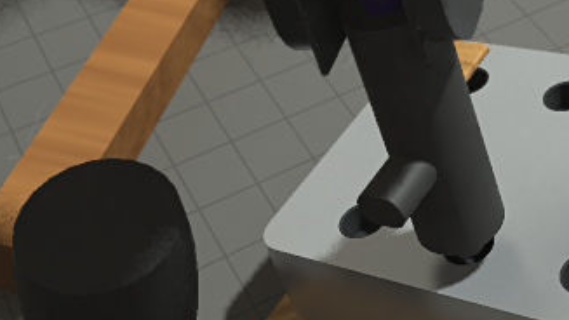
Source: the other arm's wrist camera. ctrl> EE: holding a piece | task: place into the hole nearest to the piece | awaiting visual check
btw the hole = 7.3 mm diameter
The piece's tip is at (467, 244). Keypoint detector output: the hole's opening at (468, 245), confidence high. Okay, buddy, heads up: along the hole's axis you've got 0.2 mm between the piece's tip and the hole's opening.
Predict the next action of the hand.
It's lined up and straight, so push it straight in.
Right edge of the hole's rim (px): (491, 236)
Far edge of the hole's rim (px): (463, 229)
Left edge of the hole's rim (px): (445, 253)
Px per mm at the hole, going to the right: 6.7
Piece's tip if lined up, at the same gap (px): (468, 244)
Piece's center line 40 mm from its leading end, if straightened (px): (398, 31)
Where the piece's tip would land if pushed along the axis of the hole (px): (468, 245)
